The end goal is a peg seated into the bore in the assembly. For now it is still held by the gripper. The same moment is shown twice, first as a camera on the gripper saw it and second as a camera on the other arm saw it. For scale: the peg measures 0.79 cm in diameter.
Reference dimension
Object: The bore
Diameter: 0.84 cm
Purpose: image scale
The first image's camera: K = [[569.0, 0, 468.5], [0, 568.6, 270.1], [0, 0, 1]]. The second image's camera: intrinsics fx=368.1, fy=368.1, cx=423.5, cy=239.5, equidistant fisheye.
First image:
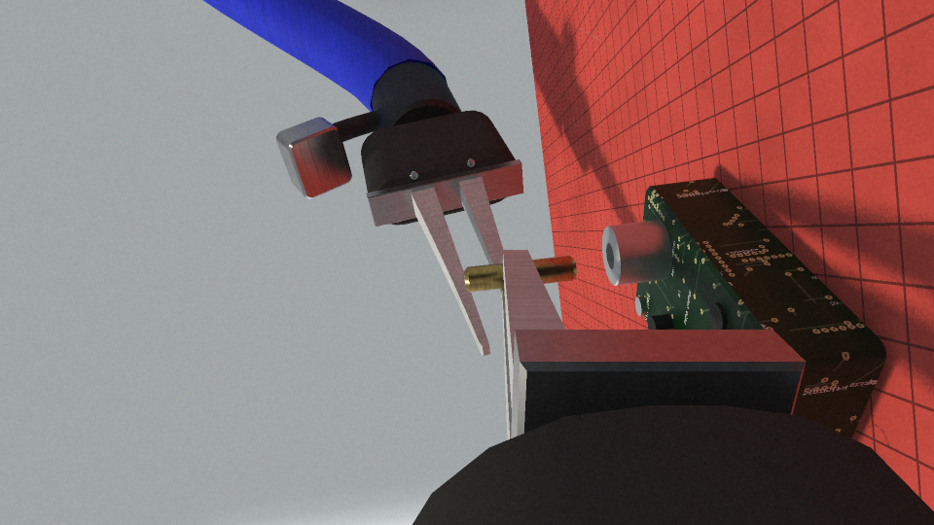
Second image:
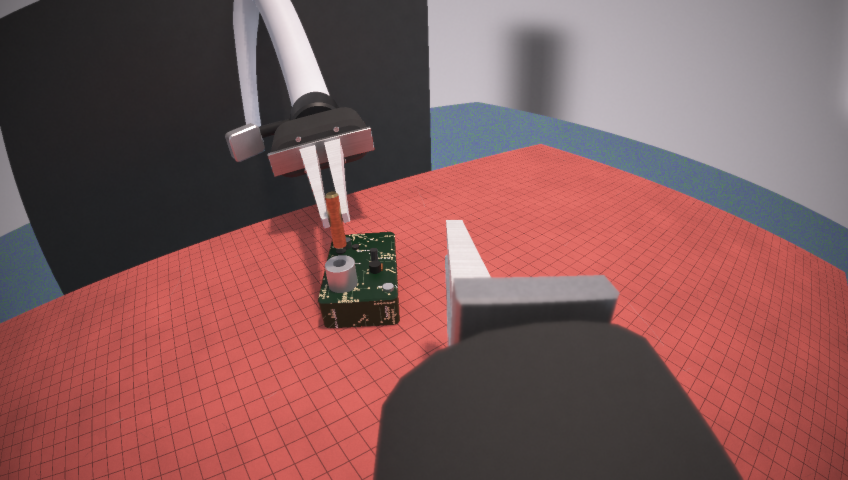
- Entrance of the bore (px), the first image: (610, 256)
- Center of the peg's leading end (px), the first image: (574, 267)
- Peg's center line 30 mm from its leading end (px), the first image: (479, 278)
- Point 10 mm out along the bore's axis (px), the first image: (578, 260)
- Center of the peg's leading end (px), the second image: (340, 246)
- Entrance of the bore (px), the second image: (339, 263)
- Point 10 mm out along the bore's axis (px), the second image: (337, 249)
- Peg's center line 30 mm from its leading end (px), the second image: (332, 200)
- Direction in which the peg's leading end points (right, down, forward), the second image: [0.04, 0.86, 0.50]
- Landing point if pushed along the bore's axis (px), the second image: (343, 262)
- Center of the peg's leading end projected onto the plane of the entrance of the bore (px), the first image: (610, 263)
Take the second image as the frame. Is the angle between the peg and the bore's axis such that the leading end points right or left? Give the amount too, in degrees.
Right, 1°
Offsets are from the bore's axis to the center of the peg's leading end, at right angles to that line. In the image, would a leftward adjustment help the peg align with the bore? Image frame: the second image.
Yes
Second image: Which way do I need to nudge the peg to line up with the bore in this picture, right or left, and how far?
Left, 2.3 mm
